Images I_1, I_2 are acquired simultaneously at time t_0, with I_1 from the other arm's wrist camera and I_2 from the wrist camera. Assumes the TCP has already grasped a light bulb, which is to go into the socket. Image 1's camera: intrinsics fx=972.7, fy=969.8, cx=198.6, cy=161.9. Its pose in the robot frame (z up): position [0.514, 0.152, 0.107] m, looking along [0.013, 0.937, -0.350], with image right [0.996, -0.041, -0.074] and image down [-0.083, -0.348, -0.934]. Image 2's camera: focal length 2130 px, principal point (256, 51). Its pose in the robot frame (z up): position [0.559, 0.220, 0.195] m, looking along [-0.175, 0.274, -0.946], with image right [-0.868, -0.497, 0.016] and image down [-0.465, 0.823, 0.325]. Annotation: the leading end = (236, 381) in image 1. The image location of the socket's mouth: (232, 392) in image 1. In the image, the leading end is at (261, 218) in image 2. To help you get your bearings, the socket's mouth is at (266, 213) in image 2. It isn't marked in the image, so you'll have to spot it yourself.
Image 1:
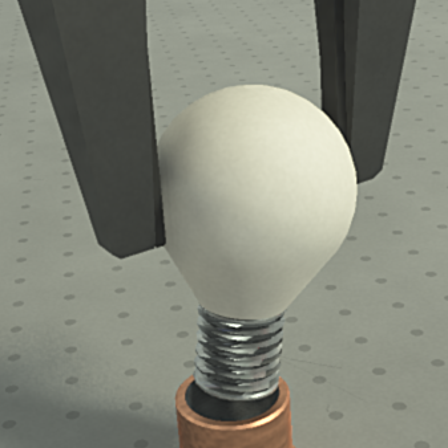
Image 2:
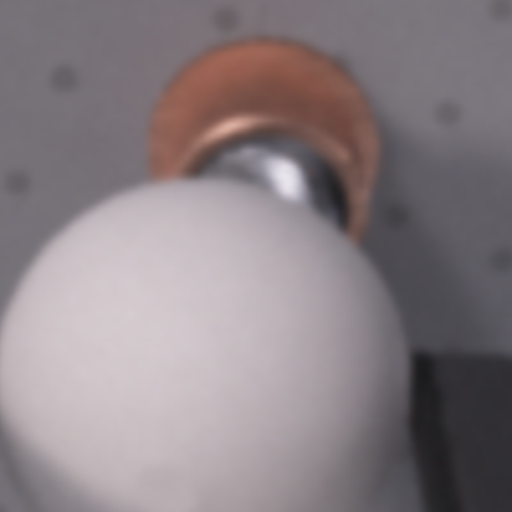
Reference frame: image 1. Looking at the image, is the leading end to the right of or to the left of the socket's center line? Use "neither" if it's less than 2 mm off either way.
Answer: neither
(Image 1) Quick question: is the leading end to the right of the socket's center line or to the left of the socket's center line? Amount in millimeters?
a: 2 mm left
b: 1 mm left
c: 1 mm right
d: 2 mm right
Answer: c
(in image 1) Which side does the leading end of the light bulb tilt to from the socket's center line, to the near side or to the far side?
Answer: Near side
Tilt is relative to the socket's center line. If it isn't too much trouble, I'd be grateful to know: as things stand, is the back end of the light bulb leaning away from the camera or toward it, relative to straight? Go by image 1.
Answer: Away
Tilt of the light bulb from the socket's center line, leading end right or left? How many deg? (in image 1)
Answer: Left, 7.7°
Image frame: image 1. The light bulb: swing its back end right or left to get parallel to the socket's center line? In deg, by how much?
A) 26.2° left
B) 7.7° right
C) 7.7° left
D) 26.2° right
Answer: C
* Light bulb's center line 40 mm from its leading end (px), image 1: (254, 139)
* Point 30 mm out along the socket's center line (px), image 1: (219, 223)
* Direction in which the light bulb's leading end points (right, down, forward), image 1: [-0.06, 0.96, 0.27]
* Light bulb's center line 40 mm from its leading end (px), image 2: (184, 437)
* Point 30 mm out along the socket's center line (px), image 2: (274, 368)
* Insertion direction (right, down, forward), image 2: [-0.02, -0.33, 0.95]
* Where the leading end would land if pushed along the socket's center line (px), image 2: (260, 207)
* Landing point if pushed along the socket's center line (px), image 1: (236, 393)
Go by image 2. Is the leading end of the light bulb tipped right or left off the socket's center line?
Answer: Right
